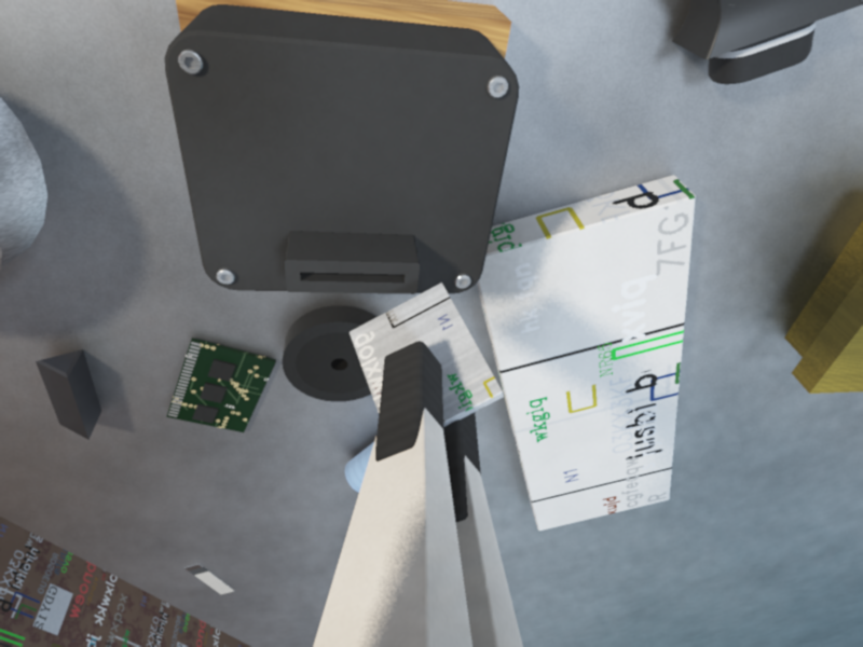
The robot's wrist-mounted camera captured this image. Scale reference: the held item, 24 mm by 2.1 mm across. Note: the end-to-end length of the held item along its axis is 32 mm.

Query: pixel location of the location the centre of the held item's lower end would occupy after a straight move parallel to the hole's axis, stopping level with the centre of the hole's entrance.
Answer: (394, 287)
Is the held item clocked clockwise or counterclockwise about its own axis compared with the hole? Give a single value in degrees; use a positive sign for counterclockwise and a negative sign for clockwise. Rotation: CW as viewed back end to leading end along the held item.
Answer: 27.7
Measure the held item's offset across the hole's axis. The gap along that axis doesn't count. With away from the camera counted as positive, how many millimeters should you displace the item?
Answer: -4 mm
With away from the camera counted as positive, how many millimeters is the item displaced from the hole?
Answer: 4 mm
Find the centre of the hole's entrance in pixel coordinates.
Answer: (353, 277)
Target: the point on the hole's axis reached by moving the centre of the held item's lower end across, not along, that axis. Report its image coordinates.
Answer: (353, 299)
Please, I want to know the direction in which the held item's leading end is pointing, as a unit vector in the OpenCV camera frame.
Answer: [-0.35, -0.70, 0.62]
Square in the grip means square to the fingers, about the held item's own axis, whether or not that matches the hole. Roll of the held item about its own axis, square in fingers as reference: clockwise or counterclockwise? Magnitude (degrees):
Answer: Clockwise, 6.5°
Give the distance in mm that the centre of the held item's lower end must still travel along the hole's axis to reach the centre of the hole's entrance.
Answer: 9 mm
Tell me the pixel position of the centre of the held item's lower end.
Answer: (396, 309)
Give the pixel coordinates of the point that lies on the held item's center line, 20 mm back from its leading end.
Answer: (427, 375)
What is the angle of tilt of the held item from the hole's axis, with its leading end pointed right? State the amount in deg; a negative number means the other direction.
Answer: -14.0
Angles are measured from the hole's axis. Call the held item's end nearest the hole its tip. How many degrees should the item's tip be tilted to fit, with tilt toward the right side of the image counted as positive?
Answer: 14.0°
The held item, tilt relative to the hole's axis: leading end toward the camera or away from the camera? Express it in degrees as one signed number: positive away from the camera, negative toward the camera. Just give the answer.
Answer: -7.8
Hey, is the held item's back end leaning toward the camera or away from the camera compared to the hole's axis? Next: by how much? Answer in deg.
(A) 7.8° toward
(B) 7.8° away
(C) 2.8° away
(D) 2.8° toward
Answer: B
